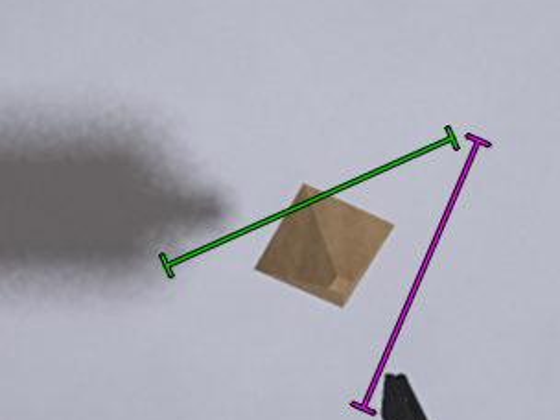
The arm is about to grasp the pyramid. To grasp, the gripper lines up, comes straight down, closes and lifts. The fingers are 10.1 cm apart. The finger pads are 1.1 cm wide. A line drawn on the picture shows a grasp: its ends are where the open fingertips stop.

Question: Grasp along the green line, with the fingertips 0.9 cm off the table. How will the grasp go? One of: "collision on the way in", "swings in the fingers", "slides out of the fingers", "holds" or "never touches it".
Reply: slides out of the fingers
